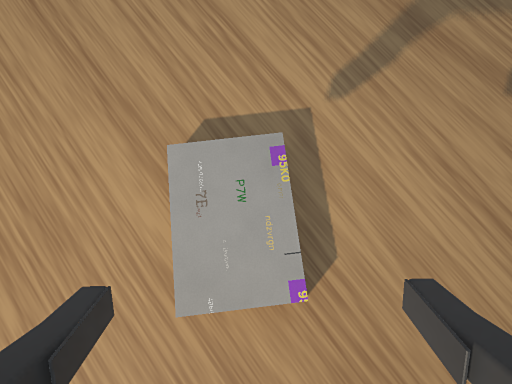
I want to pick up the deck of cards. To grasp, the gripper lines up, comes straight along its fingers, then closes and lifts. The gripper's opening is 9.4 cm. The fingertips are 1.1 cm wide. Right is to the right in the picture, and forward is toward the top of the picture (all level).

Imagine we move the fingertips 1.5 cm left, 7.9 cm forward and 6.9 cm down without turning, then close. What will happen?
The fingers miss it, and close on air.

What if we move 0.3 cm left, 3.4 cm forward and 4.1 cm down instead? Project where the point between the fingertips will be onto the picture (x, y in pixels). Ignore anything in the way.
(252, 221)

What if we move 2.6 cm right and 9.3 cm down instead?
(304, 297)

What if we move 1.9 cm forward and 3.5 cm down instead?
(257, 252)

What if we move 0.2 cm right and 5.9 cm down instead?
(262, 297)
